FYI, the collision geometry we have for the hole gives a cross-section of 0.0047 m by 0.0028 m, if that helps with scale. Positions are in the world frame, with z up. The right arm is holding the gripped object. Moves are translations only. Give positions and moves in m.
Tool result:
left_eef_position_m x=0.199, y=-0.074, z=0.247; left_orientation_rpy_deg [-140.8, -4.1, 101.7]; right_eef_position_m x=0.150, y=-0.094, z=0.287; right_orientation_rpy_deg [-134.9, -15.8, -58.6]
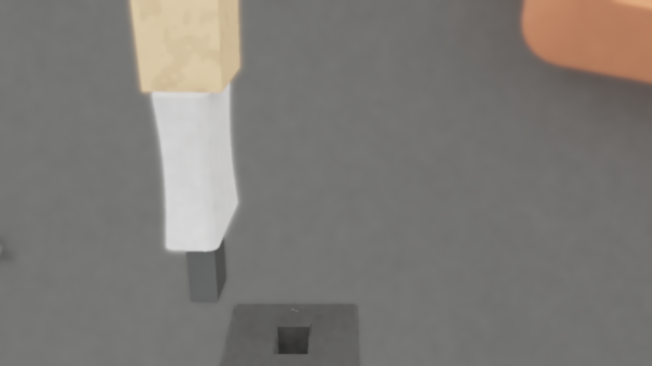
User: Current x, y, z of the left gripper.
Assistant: x=0.199, y=-0.074, z=0.247
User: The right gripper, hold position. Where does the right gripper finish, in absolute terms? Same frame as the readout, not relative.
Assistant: x=0.150, y=-0.094, z=0.287
